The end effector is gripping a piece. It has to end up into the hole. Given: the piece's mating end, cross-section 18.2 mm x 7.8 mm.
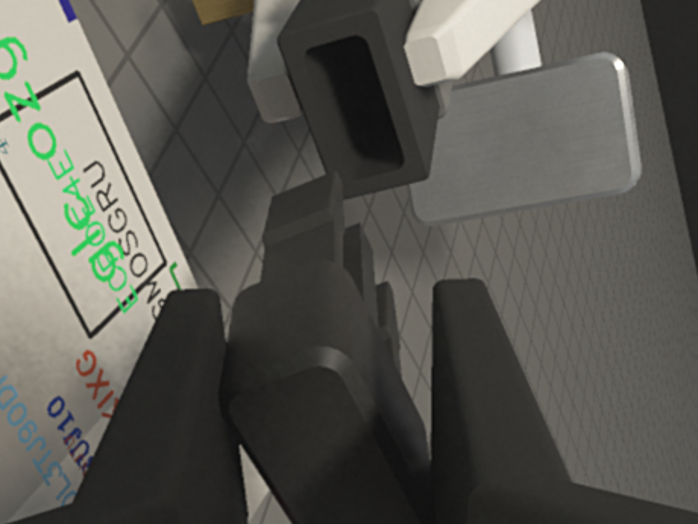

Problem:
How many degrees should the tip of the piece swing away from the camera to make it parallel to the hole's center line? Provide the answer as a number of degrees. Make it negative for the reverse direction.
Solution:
-5
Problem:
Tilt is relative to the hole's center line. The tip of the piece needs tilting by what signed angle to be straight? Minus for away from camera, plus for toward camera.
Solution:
+5°
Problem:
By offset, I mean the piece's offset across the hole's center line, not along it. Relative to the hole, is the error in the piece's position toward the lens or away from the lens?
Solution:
Away from the lens
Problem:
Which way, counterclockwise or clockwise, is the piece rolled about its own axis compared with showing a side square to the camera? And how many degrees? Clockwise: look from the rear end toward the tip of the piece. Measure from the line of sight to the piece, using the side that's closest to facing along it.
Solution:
counterclockwise, 24°
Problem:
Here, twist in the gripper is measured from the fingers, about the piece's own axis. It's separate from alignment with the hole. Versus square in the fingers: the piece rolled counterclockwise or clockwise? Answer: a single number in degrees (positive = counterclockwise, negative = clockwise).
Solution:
+21
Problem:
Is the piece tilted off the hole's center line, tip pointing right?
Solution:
no
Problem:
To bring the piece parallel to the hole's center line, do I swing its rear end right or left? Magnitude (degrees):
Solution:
left, 7°
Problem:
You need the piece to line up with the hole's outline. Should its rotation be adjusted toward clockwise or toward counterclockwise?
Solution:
It should be adjusted toward clockwise.
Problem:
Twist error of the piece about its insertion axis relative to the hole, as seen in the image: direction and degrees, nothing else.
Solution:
counterclockwise 5°
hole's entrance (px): (355, 110)
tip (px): (334, 246)
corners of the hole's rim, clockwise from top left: (299, 50), (364, 31), (407, 167), (347, 182)
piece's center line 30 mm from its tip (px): (333, 407)
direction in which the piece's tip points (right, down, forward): [-0.04, -0.55, 0.84]
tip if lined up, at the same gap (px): (320, 214)
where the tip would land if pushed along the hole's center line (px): (365, 138)
